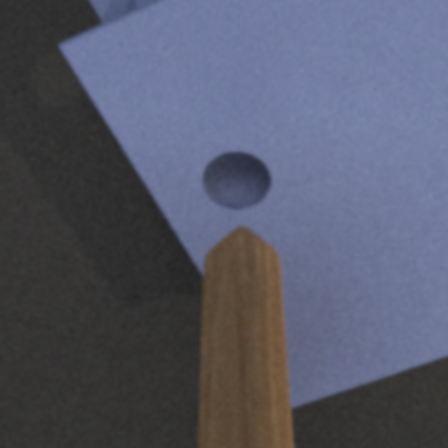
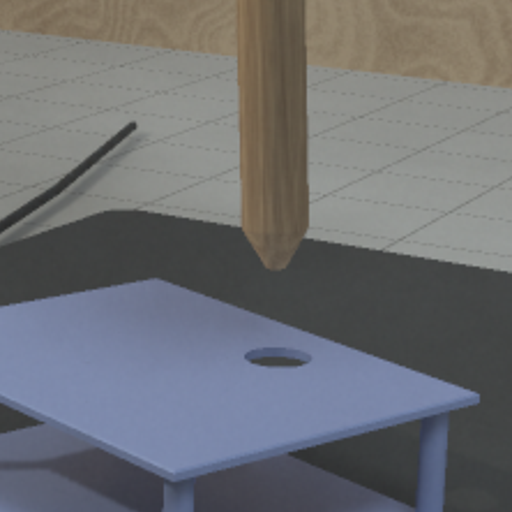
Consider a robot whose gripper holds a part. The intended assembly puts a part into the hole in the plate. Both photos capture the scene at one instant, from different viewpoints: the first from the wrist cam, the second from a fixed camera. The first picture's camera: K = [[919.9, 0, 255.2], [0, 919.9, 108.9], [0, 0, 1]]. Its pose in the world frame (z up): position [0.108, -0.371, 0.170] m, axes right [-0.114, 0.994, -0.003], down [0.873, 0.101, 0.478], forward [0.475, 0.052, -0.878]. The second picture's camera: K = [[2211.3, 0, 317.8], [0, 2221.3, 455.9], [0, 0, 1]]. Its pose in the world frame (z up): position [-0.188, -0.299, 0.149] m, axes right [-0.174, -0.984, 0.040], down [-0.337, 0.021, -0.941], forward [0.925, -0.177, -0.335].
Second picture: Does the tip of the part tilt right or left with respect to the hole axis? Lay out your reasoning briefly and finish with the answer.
Tip at (276, 268)
30 mm back along its center line: (272, 102)
If it were straight, that would be at (281, 104)
The difference has a component of 9.1 px left
At about 5.58 px/mm, that's 9.1 / 5.58 = 1.6 mm
Its tail end leans asin(1.6 / 30) = 3° that way, so its tip points right
=> right

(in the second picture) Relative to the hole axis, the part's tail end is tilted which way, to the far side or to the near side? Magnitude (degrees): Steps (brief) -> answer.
Tip at (276, 268)
30 mm back along its center line: (272, 102)
If it were straight, that would be at (281, 104)
The difference has a component of 2.7 px to the far side
At about 1.04 px/mm, that's 2.7 / 1.04 = 2.6 mm
Its tail end leans asin(2.6 / 30) = 5° that way, so its tip points to the near side
=> far side, 5 deg

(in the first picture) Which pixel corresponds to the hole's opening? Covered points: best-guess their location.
(236, 181)

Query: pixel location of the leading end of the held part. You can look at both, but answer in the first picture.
(241, 233)

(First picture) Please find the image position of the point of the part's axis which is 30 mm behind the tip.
(244, 379)

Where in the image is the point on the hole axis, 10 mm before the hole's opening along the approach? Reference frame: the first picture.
(235, 212)

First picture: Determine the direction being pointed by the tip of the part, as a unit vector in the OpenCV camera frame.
[-0.03, -0.56, 0.83]

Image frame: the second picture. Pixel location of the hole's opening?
(278, 357)

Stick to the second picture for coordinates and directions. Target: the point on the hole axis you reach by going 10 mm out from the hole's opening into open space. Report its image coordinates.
(280, 305)

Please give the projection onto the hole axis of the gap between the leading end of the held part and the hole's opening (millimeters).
17.4 mm

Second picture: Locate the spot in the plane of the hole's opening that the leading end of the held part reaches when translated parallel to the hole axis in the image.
(273, 359)

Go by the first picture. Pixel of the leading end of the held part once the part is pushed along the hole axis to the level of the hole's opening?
(243, 177)

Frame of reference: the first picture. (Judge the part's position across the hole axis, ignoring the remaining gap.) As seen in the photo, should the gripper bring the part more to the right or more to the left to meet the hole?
It should bring it more to the left.

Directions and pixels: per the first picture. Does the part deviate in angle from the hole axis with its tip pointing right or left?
left
